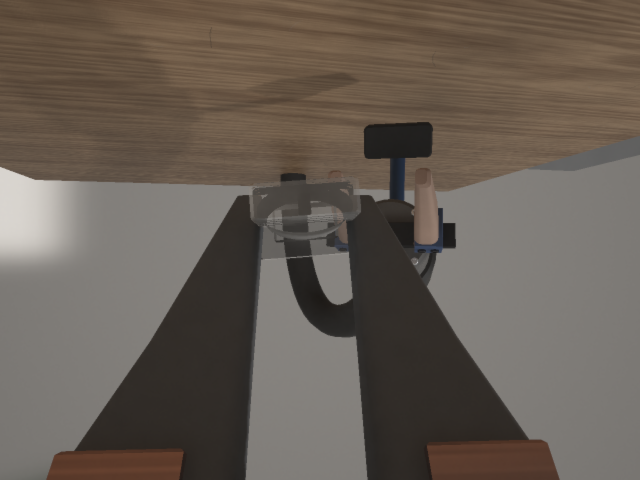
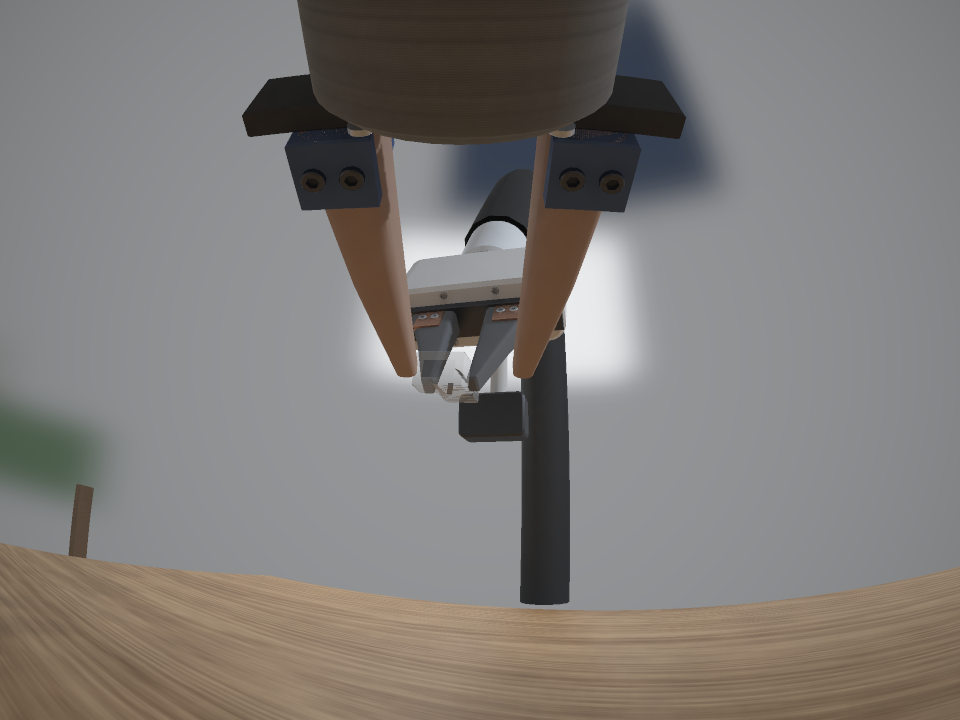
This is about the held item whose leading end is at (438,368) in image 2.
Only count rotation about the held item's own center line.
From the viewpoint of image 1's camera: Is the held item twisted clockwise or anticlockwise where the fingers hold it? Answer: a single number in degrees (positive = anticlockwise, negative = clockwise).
+4
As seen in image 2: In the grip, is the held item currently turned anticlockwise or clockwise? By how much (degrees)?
Clockwise, 4°
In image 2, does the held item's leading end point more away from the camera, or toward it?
Toward
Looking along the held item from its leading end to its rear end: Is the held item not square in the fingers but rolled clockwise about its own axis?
Yes
